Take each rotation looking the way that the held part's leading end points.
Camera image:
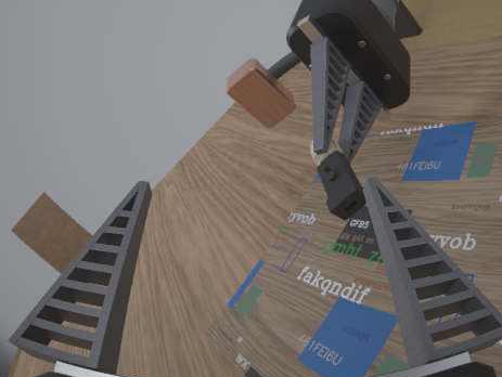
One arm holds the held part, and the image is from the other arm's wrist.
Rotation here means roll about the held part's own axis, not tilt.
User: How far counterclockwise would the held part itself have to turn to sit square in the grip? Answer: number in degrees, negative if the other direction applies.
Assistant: +6
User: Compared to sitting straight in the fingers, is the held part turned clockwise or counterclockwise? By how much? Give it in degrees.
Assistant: 6° clockwise
